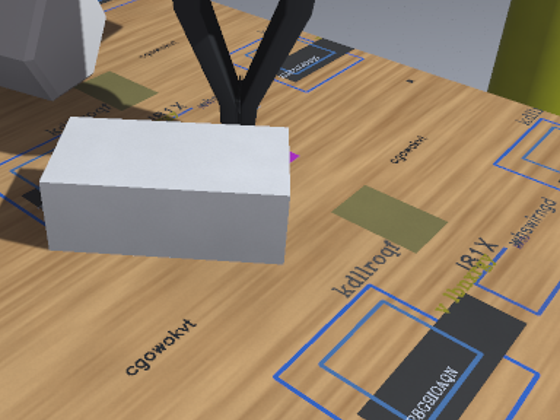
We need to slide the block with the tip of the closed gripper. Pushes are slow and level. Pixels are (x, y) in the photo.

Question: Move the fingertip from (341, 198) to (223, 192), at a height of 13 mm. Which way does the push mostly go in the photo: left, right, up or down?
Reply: left

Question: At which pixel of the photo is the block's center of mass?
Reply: (172, 187)

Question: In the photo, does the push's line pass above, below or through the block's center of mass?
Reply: Through it

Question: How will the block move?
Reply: It slides along with almost no turn.
